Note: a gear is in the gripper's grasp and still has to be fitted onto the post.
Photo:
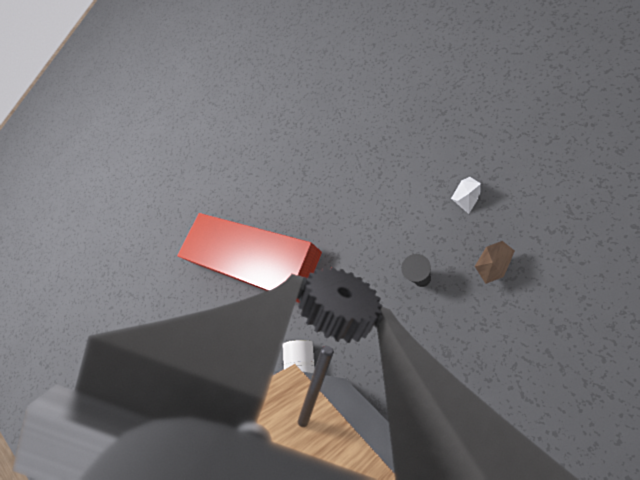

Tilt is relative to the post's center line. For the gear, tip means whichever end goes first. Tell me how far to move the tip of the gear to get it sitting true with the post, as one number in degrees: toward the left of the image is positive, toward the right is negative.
-5°
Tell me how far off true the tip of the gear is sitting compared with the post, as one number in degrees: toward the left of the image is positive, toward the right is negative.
5°
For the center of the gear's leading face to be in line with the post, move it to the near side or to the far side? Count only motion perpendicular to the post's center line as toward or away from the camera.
Near side
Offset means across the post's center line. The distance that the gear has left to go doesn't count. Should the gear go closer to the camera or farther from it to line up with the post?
Closer
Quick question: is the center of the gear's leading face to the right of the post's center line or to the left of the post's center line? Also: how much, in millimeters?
2.1 mm left
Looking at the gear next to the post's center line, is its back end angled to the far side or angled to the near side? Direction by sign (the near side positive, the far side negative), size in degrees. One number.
-2
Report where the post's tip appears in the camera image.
x=327, y=349
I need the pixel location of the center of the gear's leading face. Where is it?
x=335, y=312
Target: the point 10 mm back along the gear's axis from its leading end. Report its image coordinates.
x=343, y=294
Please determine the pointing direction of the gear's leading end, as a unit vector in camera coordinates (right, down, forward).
[-0.32, 0.82, 0.48]
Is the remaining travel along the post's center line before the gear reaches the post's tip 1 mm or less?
No
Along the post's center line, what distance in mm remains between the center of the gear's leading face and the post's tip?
20.1 mm
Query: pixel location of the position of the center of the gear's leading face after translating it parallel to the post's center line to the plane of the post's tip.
x=323, y=346
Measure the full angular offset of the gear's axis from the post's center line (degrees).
5
